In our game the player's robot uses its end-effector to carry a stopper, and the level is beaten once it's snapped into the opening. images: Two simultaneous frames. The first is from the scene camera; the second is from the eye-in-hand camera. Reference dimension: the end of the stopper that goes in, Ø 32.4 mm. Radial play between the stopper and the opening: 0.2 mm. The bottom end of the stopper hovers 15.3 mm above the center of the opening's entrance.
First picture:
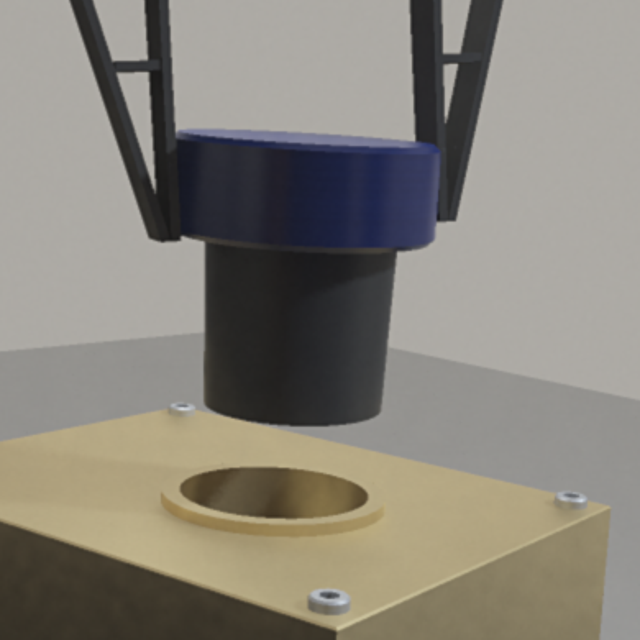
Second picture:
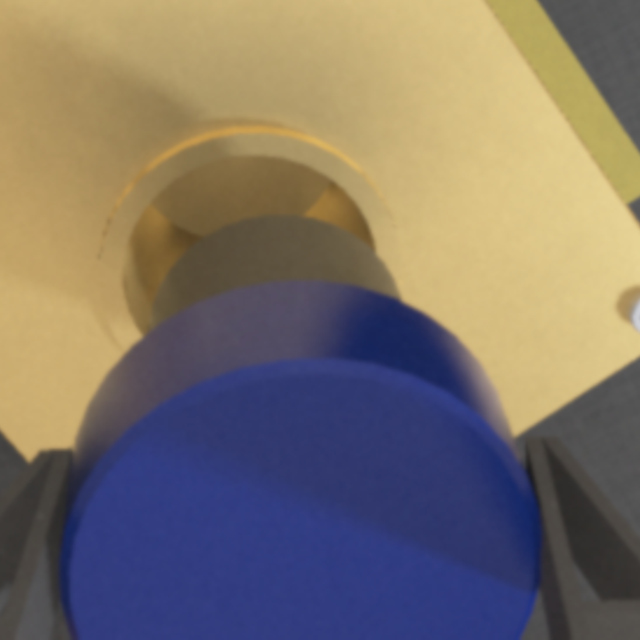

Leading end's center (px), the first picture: (292, 404)
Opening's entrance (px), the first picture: (274, 491)
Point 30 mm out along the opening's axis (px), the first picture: (284, 320)
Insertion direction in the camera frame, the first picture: [-0.07, 0.99, 0.11]
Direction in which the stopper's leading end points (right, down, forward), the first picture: [-0.06, 0.99, 0.13]
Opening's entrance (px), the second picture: (251, 273)
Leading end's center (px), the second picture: (277, 330)
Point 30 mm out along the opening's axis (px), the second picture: (265, 394)
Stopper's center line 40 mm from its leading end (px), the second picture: (300, 538)
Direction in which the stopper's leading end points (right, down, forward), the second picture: [-0.09, -0.31, 0.95]
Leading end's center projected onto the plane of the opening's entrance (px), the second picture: (269, 273)
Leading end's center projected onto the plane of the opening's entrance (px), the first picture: (287, 490)
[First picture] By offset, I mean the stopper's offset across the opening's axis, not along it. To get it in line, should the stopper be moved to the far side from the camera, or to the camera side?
To the camera side, 0.6 mm.
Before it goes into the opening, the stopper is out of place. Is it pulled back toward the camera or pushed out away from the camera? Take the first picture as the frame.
Pushed out
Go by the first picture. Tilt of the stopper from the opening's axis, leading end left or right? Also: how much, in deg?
Right, 0.4 degrees
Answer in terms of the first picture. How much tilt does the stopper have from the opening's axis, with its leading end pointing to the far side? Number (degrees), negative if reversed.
1.4
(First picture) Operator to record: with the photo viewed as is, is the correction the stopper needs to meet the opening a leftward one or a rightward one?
Leftward
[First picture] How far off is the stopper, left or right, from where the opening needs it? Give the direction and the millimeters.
2.3 mm right
